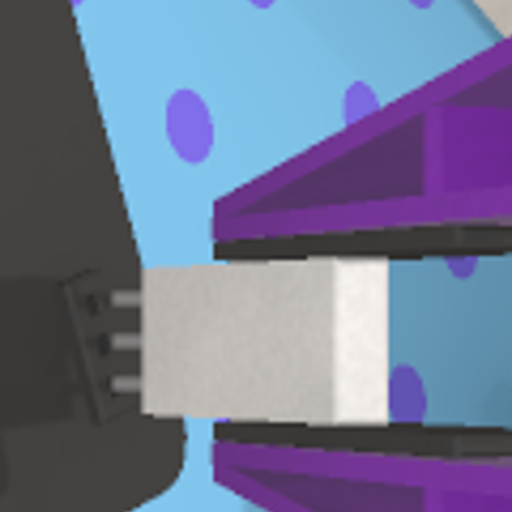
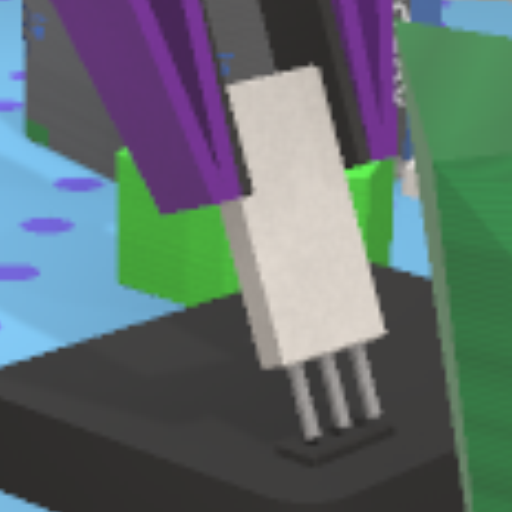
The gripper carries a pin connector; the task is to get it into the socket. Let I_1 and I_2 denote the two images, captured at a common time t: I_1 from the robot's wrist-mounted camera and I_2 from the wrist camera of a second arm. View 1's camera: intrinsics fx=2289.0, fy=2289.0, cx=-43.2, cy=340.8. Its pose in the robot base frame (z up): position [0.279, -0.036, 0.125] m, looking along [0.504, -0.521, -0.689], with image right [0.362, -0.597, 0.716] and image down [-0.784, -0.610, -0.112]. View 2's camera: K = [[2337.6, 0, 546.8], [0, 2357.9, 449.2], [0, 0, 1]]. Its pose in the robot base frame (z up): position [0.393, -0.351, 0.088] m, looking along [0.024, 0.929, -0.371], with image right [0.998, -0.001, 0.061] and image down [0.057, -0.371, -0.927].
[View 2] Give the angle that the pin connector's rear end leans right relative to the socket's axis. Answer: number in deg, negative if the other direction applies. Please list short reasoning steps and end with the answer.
Tip at x=343, y=426
30 mm back along its center line: x=263, y=117
If it were straight, that would be at x=353, y=117
The difference has a component of 90.7 px left
At about 10.86 px/mm, that's 90.7 / 10.86 = 8.4 mm
Its rear end leans asin(8.4 / 30) = 16° that way, so its tip points right
Final answer: -16
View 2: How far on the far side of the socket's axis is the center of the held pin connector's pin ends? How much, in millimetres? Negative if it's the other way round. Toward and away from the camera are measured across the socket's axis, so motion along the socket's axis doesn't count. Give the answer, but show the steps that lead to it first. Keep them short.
View 2: tip at x=343, y=426, socket at x=336, y=431
View 1: tip at x=119, y=341, socket at x=104, y=345
Let g be the gap along the axis, d the offset away from view 2's camera, and s the offset to the right in view 2
s ≈ 0.7 mm
In view 2 it looks 0.5 mm out along the axis: 0.93 g + 0.37 d = 0.5
In view 1 it looks 1.2 mm out along the axis: 0.77 g - 0.5 d + 0.4 s = 1.2
Solving: g = 0.8 mm, d = -0.6 mm
Final answer: -0.6
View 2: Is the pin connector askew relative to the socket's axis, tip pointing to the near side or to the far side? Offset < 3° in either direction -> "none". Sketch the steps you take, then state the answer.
If it were straight, the pin connector would be seen about 69° from end-on
It's seen about 82° from end-on
Its rear end leans 82 - 69 = 13° to the far side, so its tip points to the near side
Final answer: near side
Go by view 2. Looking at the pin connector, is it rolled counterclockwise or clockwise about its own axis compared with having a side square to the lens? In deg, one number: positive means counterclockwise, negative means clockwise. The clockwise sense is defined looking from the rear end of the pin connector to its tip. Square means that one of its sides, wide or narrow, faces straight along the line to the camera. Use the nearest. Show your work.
Across its tip, its midline runs from x=308, y=438 to x=378, y=414
Square to the camera, that would run from x=302, y=436 to x=384, y=415
So it's rolled about 29° counterclockwise
Final answer: +29
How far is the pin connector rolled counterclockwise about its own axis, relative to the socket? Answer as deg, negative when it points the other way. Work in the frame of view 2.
-17
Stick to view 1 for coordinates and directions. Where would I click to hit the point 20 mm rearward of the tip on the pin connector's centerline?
x=254, y=341
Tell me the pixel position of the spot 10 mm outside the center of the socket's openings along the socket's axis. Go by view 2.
x=338, y=332
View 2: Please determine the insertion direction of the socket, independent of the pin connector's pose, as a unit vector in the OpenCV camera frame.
[-0.06, 0.93, 0.37]
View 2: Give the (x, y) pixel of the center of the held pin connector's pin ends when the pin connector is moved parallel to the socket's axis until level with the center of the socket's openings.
x=343, y=433
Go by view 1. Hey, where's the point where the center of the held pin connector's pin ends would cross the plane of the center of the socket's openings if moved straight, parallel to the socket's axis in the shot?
x=112, y=342
